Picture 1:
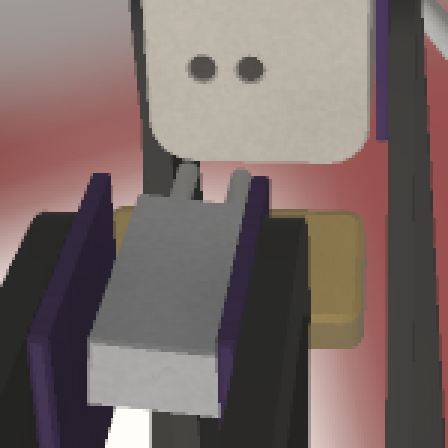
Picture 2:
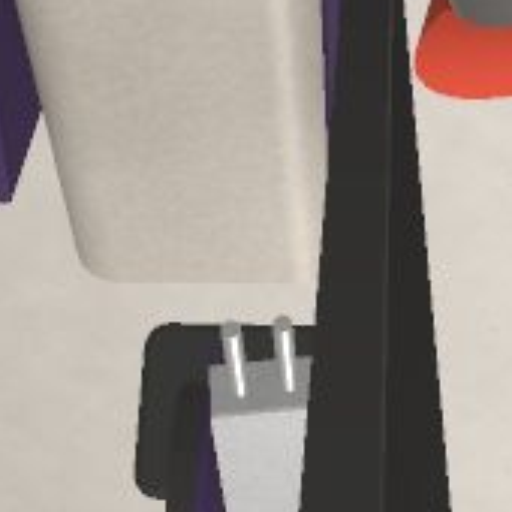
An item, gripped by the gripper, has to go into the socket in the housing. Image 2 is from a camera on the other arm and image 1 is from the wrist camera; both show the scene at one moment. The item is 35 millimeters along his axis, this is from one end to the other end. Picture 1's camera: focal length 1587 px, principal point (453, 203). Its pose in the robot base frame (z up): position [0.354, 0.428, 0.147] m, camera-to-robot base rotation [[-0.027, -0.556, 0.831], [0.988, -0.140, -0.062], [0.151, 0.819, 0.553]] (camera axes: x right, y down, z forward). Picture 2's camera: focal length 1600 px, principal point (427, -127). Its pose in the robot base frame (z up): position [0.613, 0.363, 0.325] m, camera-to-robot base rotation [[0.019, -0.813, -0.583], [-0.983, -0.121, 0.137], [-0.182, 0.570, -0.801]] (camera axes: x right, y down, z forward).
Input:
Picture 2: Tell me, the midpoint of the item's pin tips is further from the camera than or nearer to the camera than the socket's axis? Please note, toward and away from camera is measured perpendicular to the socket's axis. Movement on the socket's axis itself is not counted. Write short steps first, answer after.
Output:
Tip at (256, 326), socket at (255, 182)
Gap along the axis ≈ 19.4 mm
Pushed straight in, it lands at (241, 206)
Its miss has a component of 22.5 px nearer to the camera
Scale that way ≈ 8.77 px/mm
Offset = 22.5 / 8.77 = 2.6 mm
=> Nearer
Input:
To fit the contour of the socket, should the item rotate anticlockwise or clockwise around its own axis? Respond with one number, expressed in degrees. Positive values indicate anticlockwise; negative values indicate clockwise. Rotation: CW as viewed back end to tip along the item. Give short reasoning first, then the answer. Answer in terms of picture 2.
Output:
Across its tip, its midline runs from (221, 329) to (291, 323)
Matched to the socket, that would run from (221, 326) to (291, 326)
So it's rolled about 6° clockwise
=> +6
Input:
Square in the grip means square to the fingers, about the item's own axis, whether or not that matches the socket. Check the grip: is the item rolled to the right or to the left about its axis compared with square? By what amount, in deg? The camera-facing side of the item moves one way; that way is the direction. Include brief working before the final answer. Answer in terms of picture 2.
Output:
Across its tip, its midline runs from (221, 329) to (291, 323)
Square in the fingers, that would run from (221, 326) to (291, 326)
So it's rolled about 6° to the right
=> 6° right
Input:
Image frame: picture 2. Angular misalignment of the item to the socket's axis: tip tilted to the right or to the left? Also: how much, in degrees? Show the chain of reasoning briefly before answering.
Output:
Tip at (256, 326)
30 mm back along its center line: (275, 477)
If it were straight, that would be at (275, 477)
The difference has a component of 0.0 px to the left
At about 9.05 px/mm, that's 0.0 / 9.05 = 0.0 mm
Its back end leans asin(0.0 / 30) = 0° that way
=> 0°
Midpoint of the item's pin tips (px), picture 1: (215, 174)
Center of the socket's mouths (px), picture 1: (226, 68)
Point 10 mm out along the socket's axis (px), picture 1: (215, 107)
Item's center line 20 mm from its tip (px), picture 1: (186, 280)
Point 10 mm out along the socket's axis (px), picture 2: (262, 246)
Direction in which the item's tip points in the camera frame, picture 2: [0.00, -0.75, -0.66]
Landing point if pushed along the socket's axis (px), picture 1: (237, 93)
